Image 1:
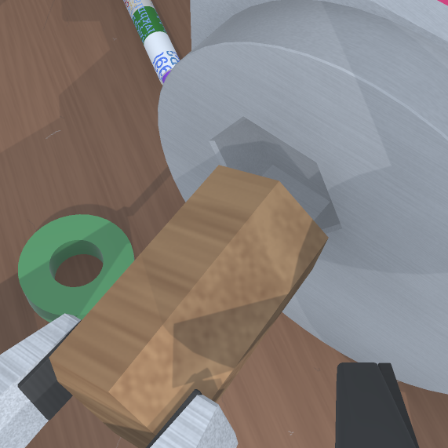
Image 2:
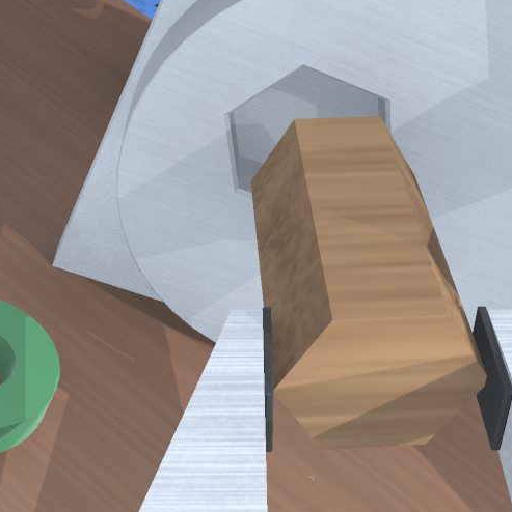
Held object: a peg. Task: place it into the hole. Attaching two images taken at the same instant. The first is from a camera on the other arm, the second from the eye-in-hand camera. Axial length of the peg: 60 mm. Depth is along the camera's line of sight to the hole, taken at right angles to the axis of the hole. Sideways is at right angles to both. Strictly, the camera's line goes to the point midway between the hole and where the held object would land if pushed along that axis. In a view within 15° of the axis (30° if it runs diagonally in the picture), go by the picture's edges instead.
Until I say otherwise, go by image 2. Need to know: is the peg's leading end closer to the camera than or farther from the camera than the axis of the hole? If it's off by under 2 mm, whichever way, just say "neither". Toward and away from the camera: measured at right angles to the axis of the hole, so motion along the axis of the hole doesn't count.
Farther
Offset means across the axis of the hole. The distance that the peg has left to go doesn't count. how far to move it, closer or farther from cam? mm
closer, 3 mm
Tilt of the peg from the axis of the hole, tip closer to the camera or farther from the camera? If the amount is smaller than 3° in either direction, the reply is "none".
none
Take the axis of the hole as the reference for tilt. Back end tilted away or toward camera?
away
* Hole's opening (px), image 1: (273, 183)
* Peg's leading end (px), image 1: (266, 218)
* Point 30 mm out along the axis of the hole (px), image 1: (198, 263)
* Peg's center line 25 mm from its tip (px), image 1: (208, 292)
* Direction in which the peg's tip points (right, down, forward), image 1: [0.56, -0.69, 0.46]
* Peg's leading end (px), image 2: (333, 178)
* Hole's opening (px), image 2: (309, 147)
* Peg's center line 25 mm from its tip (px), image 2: (350, 251)
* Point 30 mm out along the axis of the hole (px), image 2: (318, 227)
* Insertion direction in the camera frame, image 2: [-0.01, -0.56, 0.83]
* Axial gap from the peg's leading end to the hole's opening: 10 mm
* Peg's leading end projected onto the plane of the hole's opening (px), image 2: (330, 155)
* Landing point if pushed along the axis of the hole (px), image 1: (289, 193)
